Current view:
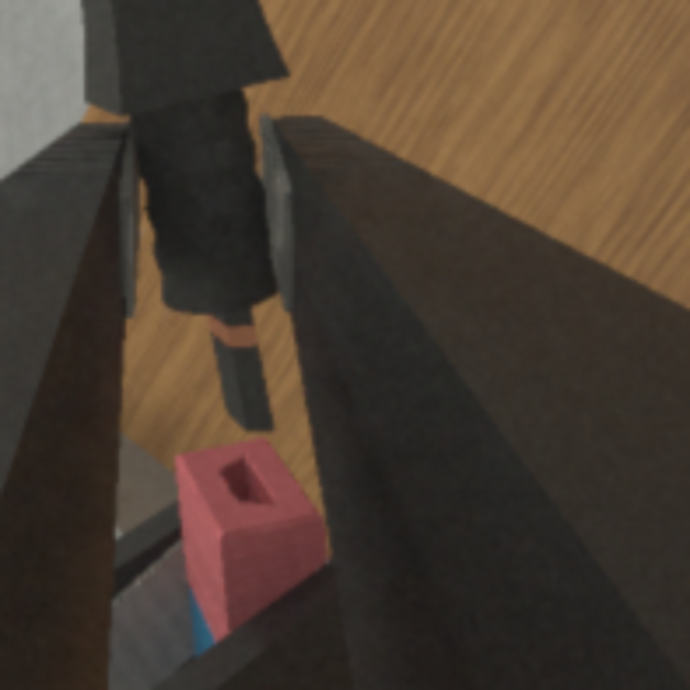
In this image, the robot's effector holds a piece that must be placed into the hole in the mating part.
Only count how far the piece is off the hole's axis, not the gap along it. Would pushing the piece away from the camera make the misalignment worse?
No
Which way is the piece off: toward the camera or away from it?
Toward the camera, 8.4 mm.
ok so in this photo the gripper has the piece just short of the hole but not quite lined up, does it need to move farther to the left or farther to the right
farther to the left
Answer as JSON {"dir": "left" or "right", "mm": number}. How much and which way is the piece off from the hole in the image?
{"dir": "right", "mm": 0.7}
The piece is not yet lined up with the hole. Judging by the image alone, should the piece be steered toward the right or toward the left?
Toward the left
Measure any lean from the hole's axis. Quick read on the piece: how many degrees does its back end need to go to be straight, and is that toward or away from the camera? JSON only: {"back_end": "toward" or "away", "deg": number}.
{"back_end": "toward", "deg": 3}
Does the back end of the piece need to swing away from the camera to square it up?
No
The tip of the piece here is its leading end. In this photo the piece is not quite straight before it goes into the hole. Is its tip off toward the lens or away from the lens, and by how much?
Toward the lens, 3°
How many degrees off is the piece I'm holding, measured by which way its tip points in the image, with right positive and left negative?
5°
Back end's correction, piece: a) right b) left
a
